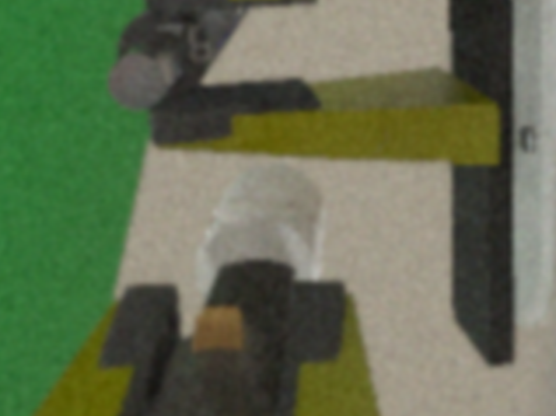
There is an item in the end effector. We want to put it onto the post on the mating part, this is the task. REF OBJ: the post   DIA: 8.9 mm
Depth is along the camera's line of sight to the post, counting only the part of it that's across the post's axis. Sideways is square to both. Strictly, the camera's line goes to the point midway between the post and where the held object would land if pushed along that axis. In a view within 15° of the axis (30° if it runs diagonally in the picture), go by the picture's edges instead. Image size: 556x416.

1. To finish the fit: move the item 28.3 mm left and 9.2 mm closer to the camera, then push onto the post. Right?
Yes. It's already straight, so go ahead.
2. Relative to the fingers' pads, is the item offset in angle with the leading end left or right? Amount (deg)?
0.0 degrees
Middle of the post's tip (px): (136, 82)
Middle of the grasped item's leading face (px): (272, 213)
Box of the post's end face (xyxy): [108, 54, 165, 110]
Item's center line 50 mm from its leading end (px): (227, 380)
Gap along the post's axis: 0.3 mm
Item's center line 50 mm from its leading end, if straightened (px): (233, 387)
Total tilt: 1.1 degrees
